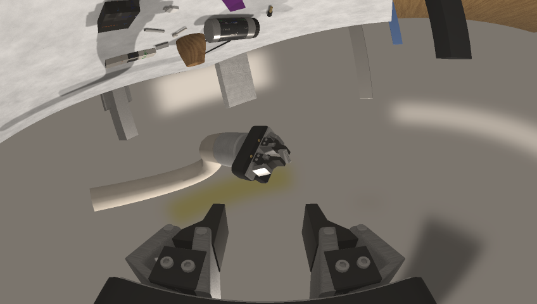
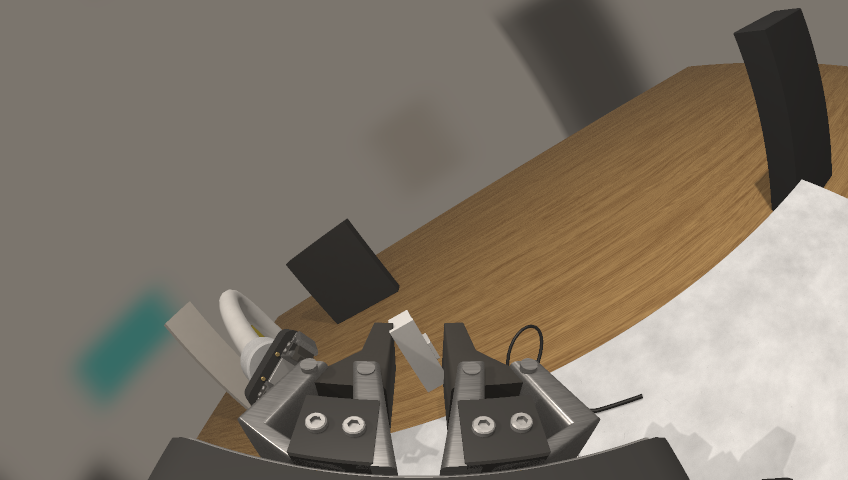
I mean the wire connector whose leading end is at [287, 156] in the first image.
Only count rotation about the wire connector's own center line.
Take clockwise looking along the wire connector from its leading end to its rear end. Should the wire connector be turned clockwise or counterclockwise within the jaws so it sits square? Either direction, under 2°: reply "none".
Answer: Counterclockwise
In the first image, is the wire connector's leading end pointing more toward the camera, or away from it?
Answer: Toward
